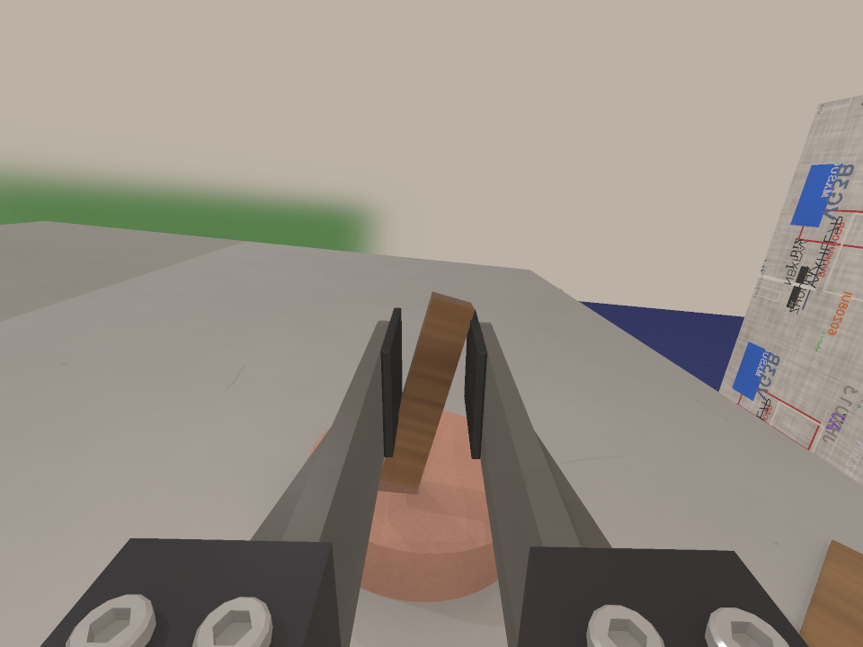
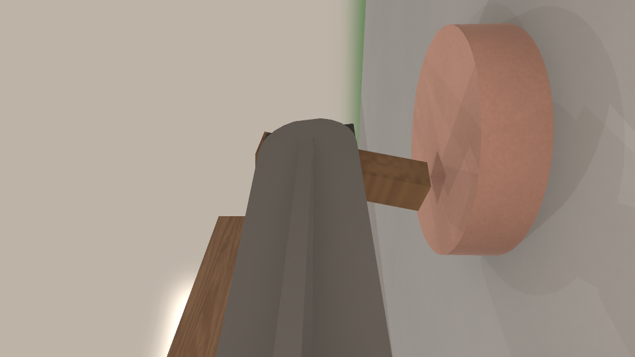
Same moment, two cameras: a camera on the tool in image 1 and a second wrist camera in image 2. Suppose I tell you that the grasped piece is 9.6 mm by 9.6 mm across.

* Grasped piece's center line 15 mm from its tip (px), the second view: x=368, y=176
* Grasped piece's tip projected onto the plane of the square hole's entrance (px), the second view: x=440, y=186
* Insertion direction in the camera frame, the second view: [1.00, 0.00, -0.07]
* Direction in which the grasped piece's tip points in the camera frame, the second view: [0.98, 0.19, -0.01]
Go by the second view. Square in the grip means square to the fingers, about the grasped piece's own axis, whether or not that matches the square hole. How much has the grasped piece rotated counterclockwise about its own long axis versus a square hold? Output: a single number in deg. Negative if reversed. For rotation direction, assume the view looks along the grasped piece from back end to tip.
+1
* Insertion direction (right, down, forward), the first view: [-0.11, 0.95, 0.30]
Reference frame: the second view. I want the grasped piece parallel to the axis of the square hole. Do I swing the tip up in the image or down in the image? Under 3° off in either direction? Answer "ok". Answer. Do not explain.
Up
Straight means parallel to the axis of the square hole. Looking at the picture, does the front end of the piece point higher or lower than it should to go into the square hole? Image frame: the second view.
lower
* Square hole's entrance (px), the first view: x=398, y=477
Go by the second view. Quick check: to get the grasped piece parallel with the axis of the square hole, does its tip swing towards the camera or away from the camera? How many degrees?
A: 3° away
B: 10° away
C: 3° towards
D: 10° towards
C
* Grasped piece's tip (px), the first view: x=399, y=473
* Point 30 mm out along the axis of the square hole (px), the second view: x=329, y=176
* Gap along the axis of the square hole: 4.7 mm
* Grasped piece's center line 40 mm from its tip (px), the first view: x=446, y=321
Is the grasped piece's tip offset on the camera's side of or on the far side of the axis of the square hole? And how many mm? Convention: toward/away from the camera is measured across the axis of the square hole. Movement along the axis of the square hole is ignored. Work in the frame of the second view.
Camera's side, 3.3 mm
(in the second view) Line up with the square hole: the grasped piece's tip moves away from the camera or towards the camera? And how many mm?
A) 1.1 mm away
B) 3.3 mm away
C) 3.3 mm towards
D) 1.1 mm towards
B
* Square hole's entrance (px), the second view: x=436, y=176
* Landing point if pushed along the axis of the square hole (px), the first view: x=398, y=488
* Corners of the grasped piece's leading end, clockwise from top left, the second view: x=427, y=162, x=431, y=186, x=418, y=211, x=415, y=186
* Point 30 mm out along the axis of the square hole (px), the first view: x=409, y=372
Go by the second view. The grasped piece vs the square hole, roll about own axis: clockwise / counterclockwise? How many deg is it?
0°
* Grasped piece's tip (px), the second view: x=422, y=186
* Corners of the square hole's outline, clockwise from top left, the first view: x=380, y=462, x=419, y=466, x=418, y=493, x=374, y=489
